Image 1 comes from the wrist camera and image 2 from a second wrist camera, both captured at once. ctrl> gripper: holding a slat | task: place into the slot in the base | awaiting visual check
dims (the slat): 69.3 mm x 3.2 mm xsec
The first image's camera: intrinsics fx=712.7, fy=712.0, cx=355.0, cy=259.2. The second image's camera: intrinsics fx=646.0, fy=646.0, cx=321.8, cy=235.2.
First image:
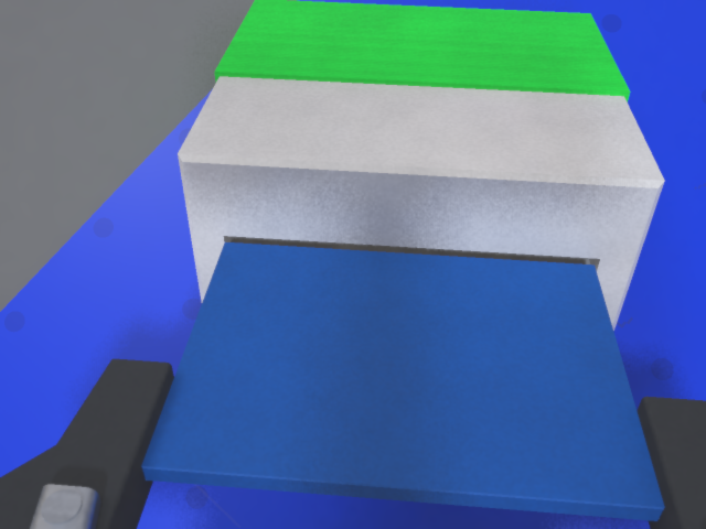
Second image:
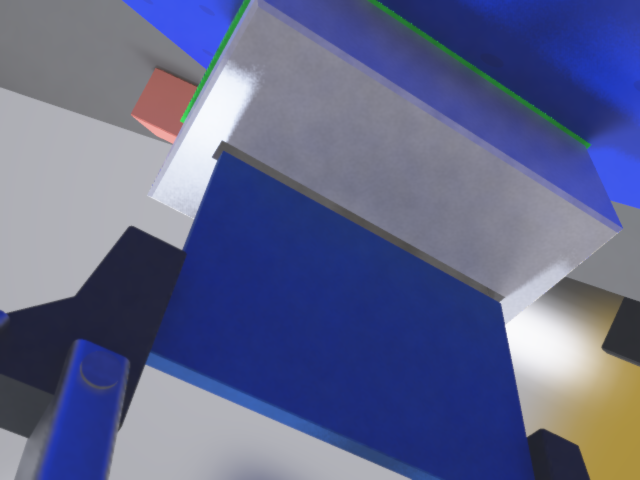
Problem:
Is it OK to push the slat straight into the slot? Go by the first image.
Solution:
Yes. It's lined up and straight, so push it straight in.
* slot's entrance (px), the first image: (408, 257)
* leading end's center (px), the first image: (406, 259)
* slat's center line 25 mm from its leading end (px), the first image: (402, 355)
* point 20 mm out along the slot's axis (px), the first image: (405, 330)
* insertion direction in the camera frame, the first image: [0.08, -0.62, 0.78]
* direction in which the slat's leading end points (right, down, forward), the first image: [0.08, -0.62, 0.78]
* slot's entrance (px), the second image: (367, 231)
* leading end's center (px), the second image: (367, 236)
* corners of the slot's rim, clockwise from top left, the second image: (221, 139), (505, 297), (490, 309), (211, 157)
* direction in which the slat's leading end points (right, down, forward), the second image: [0.08, -0.62, 0.78]
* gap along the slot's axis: 1.1 mm
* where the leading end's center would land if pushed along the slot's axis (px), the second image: (368, 233)
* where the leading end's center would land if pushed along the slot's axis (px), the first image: (406, 255)

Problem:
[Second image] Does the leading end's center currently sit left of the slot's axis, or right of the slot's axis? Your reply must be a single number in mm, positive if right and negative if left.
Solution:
0.1
